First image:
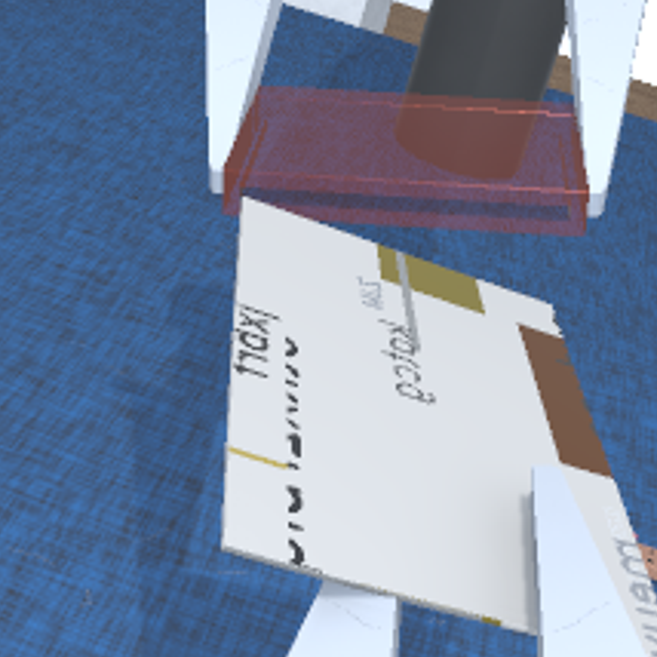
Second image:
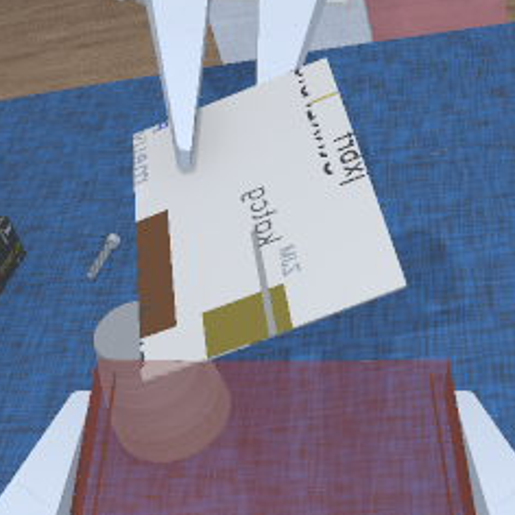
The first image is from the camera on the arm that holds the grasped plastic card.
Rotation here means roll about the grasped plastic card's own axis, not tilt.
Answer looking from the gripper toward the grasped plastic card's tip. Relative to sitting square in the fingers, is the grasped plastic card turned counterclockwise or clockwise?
clockwise
